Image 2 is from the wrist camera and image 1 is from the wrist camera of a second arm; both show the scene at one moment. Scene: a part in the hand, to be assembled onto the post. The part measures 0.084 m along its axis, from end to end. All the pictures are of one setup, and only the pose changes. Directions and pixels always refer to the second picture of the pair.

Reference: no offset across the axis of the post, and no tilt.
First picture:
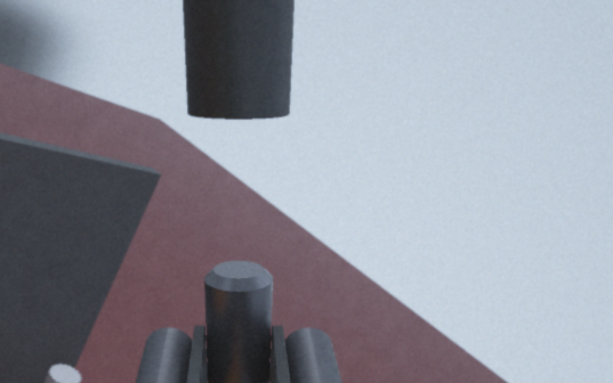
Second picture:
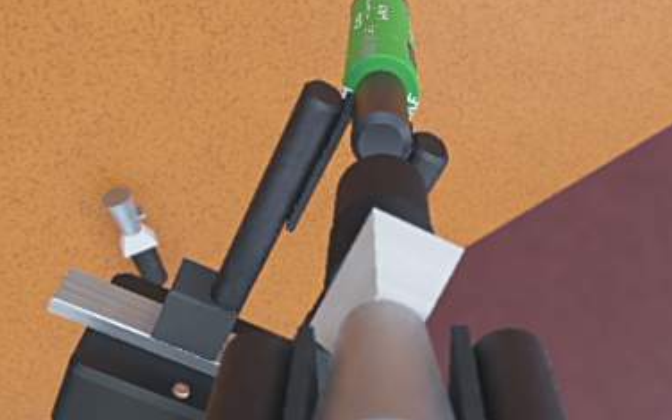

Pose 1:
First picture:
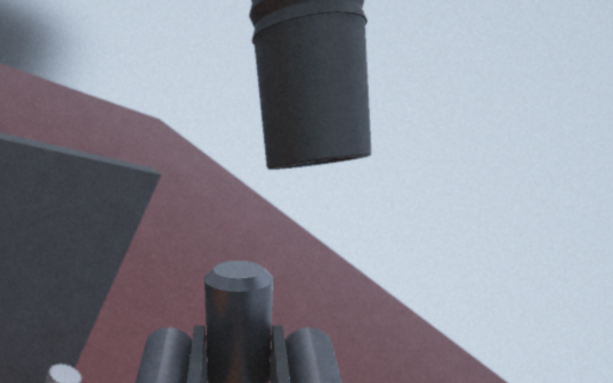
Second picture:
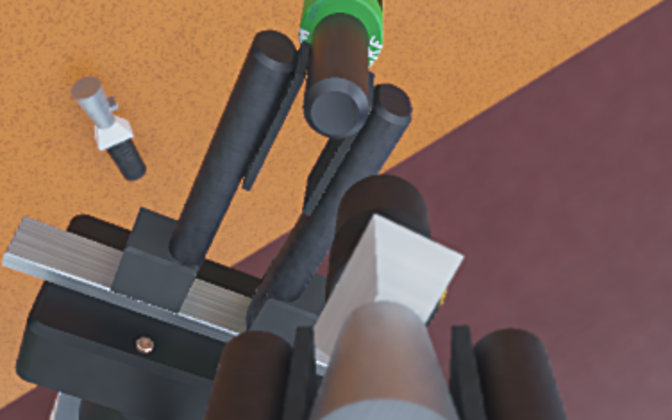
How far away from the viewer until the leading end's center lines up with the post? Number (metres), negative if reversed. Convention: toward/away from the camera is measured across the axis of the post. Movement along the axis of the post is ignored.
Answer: -0.0112
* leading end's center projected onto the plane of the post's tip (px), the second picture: [381, 159]
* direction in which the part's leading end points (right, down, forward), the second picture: [0.04, -0.48, 0.88]
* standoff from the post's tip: 0.0223 m

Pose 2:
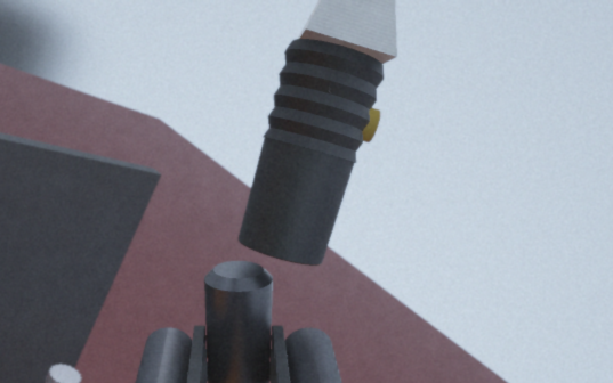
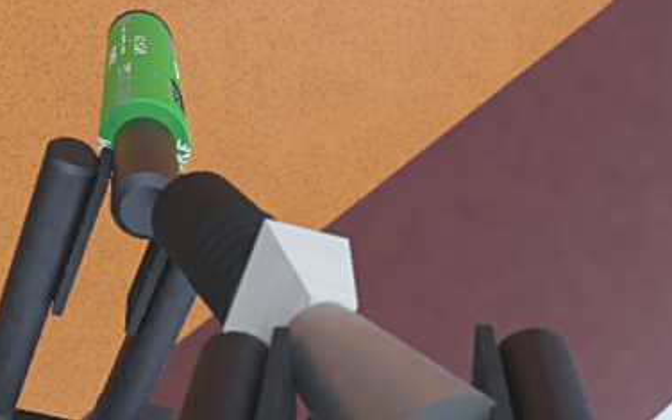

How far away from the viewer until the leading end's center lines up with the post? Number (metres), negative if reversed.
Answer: -0.0005
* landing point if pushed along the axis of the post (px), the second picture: [196, 210]
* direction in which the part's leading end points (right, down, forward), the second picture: [-0.48, -0.47, 0.74]
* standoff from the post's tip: 0.0027 m

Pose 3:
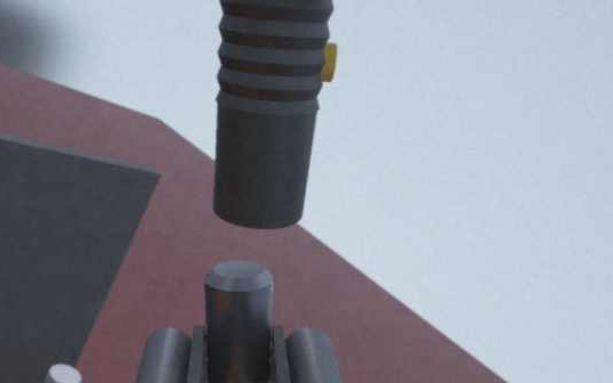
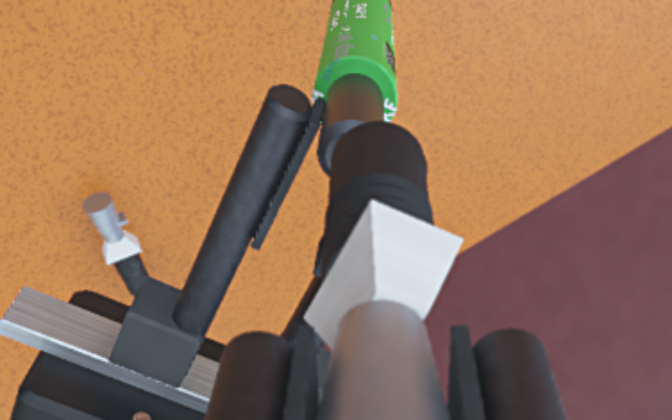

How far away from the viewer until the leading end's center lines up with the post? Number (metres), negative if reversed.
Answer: 0.0028
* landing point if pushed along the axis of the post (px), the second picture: [377, 144]
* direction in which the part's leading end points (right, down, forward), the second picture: [0.03, -0.65, 0.76]
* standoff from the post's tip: 0.0107 m

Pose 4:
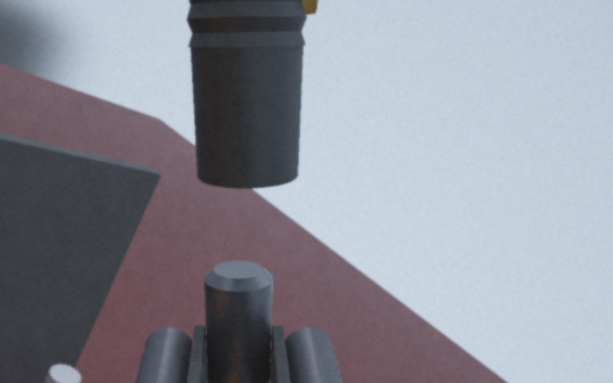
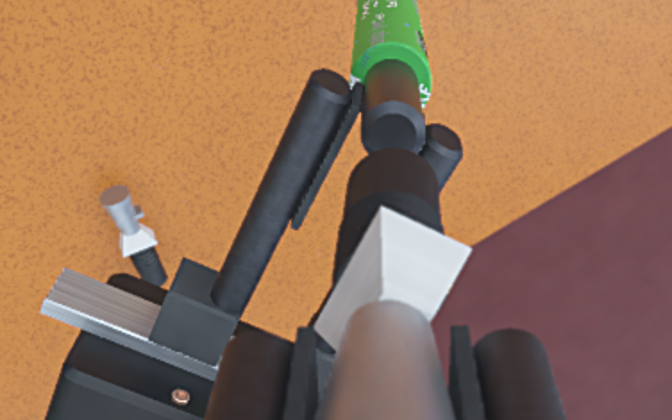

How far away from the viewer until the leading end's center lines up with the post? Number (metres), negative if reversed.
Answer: -0.0043
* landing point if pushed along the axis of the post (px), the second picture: [391, 155]
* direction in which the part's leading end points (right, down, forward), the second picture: [0.07, -0.56, 0.82]
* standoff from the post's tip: 0.0196 m
